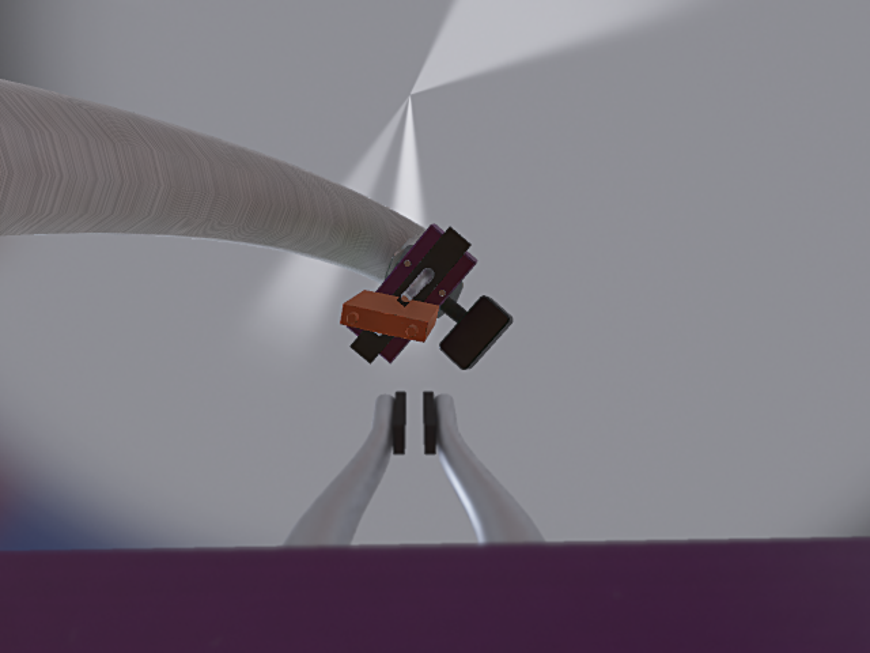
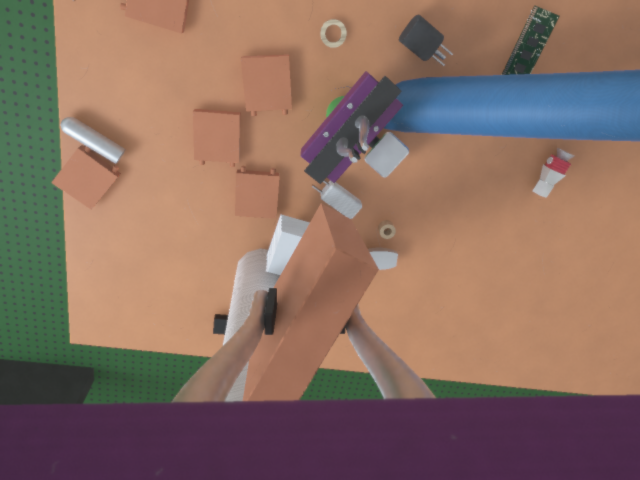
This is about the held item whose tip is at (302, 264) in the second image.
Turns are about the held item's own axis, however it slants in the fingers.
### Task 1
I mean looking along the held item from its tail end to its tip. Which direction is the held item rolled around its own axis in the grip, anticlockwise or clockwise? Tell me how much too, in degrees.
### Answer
29 deg clockwise
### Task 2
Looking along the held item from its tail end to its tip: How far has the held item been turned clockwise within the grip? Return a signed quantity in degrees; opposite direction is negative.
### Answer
29
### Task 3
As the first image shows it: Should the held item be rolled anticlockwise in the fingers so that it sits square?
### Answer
No
